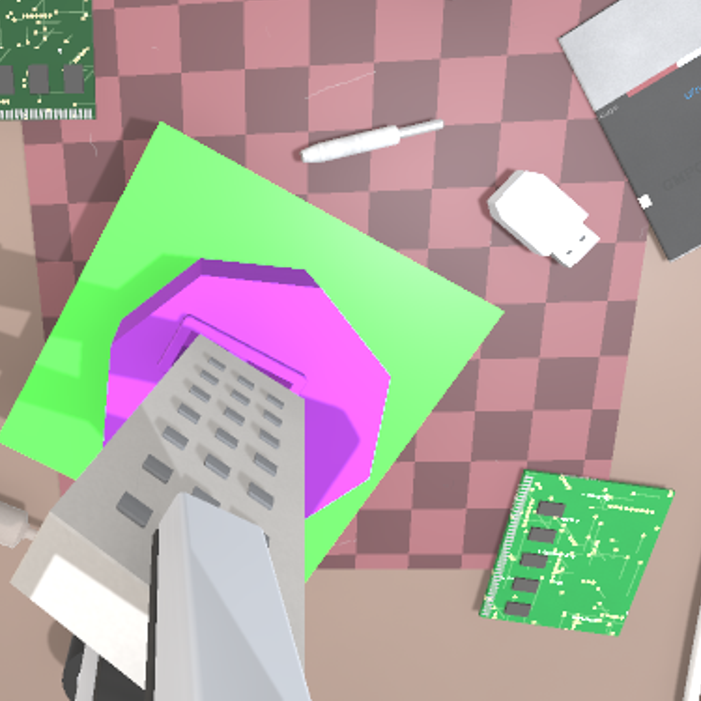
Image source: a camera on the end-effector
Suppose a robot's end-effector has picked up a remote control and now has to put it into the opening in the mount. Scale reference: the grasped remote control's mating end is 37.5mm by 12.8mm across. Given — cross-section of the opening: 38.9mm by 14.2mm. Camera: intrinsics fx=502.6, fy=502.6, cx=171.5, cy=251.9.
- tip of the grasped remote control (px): [240, 381]
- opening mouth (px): [232, 374]
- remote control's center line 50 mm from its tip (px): [213, 456]
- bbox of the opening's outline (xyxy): [171, 330, 293, 417]
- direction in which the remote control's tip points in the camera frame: [0.25, -0.08, 0.96]
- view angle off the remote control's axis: 20.1°
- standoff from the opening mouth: 9.4 mm
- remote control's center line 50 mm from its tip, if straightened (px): [261, 487]
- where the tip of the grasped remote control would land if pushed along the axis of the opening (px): [238, 368]
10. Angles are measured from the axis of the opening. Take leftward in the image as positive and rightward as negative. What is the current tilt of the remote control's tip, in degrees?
-10.5°
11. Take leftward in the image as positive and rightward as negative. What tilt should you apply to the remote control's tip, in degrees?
10.5°
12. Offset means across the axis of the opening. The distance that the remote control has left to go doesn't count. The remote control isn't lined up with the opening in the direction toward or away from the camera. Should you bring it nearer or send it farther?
Farther
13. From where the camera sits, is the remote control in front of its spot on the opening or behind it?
in front
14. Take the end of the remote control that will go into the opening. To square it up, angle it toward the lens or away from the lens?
Toward the lens
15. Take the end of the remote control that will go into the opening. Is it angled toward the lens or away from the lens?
Away from the lens
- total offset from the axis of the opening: 2.9 mm
